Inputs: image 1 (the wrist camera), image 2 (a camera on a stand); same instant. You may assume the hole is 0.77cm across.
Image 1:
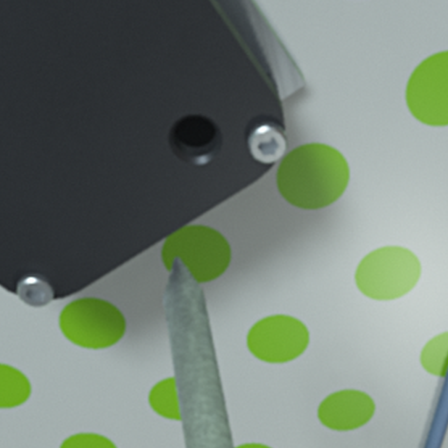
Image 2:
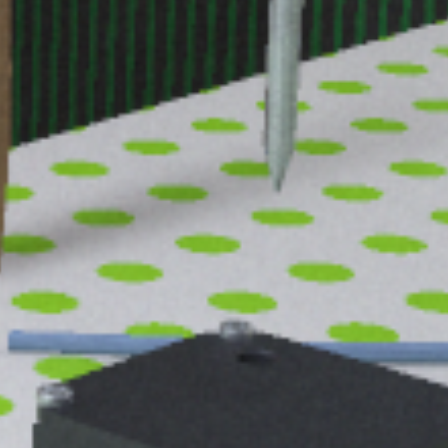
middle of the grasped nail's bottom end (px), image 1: [177, 259]
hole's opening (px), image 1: [195, 139]
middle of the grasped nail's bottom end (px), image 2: [277, 192]
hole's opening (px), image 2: [256, 356]
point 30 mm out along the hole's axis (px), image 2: [263, 205]
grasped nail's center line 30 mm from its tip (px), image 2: [284, 33]
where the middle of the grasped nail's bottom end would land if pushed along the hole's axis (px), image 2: [269, 361]
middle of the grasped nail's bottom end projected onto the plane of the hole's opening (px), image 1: [176, 147]
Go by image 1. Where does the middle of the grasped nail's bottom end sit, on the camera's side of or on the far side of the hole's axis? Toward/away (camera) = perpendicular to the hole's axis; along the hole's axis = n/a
far side
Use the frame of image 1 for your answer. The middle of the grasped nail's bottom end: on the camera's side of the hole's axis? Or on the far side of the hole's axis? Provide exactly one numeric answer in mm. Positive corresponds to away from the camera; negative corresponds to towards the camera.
1.5
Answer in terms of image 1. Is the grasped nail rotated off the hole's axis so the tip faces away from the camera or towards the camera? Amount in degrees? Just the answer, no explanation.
towards, 2°
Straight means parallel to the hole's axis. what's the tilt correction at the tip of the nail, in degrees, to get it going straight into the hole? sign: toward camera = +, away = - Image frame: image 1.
-2°
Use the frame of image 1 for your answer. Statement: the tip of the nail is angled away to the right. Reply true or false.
false
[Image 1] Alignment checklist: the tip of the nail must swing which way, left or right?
right
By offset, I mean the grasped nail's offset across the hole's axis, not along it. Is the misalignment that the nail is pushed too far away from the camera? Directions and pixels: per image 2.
No
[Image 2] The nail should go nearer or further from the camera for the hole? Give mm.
Further, 2.6 mm.
